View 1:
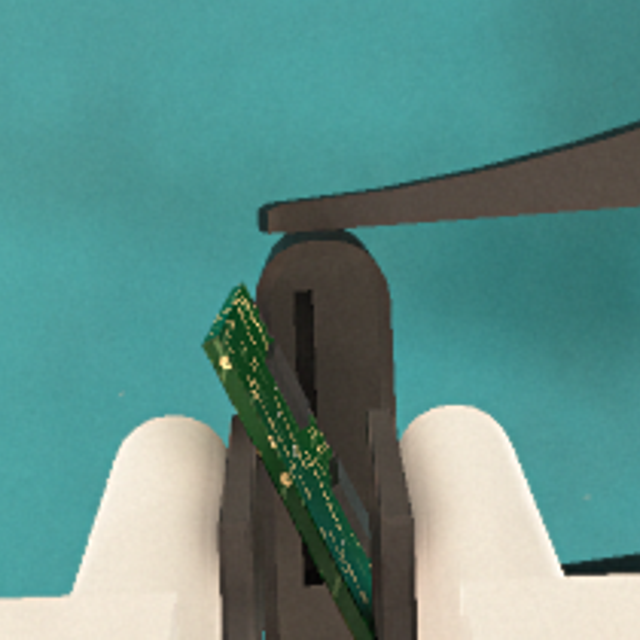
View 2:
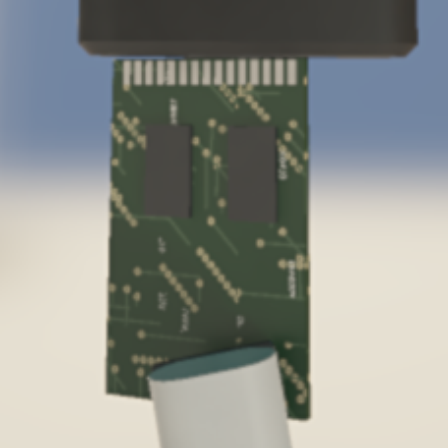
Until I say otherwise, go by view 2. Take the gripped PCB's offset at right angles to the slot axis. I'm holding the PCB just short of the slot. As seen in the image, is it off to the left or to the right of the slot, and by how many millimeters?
To the left, 3.0 mm

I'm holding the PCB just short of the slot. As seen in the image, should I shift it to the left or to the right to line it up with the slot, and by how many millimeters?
To the right, 3.0 mm
